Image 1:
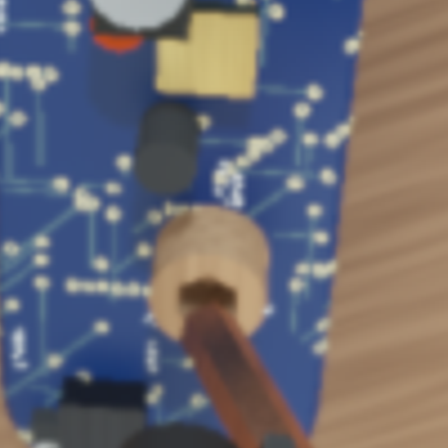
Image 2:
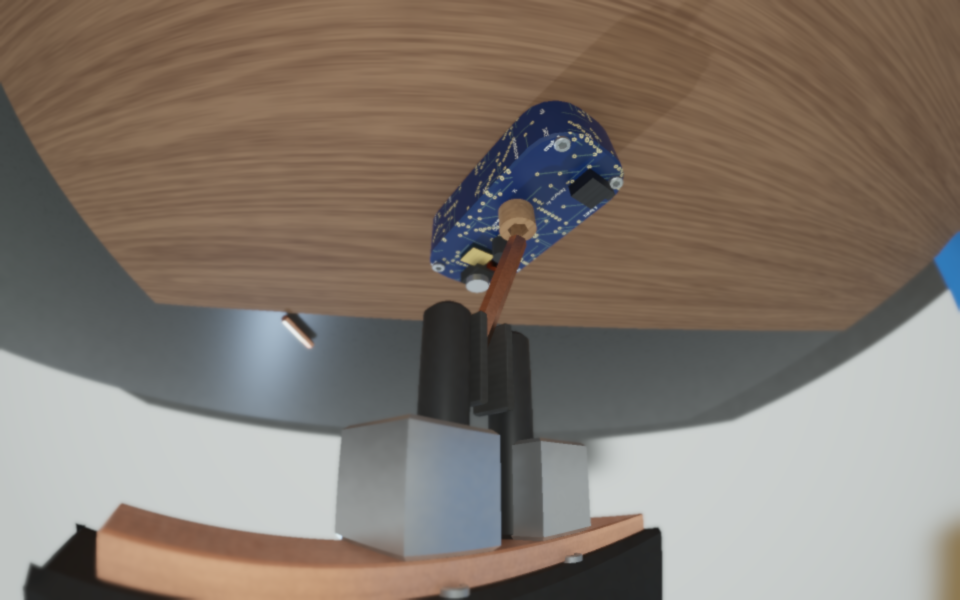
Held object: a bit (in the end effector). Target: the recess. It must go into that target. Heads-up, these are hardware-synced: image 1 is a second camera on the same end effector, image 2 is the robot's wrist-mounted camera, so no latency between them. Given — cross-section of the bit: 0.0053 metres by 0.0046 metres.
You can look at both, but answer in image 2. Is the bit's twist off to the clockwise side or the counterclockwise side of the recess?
clockwise
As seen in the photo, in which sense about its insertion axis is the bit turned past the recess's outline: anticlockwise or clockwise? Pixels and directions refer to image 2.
clockwise
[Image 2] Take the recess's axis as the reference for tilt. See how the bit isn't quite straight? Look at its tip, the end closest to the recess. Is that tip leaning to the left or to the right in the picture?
Right
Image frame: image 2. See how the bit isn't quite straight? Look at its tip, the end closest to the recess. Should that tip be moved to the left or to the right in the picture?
Left
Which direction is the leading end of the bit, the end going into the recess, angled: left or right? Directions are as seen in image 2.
right
